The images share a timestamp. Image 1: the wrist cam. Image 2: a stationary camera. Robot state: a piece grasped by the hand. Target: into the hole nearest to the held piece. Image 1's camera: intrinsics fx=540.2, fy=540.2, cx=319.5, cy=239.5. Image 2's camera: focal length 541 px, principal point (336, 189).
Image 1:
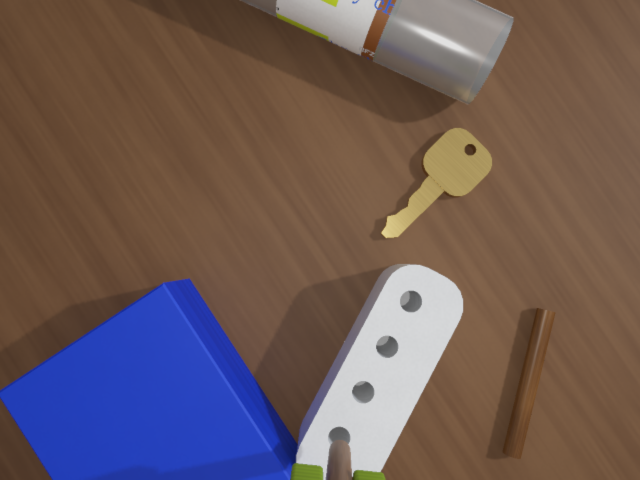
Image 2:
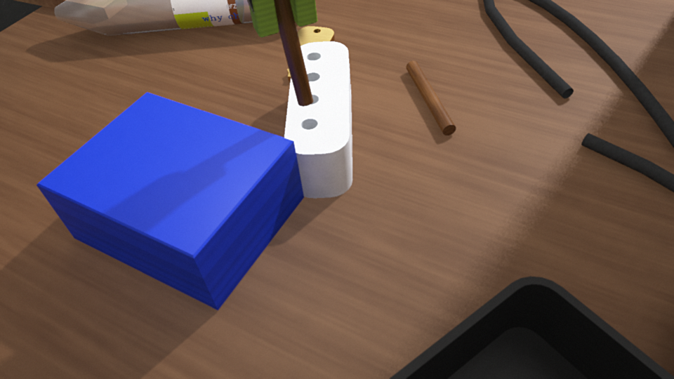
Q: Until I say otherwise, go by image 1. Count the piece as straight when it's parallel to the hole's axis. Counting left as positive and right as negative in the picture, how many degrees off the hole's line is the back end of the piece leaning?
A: 2°
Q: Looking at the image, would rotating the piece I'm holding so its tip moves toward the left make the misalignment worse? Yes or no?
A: No
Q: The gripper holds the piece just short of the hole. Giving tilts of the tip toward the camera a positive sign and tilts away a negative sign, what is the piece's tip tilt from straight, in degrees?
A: -8°
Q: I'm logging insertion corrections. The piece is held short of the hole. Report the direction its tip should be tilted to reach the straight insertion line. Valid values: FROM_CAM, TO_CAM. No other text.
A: TO_CAM
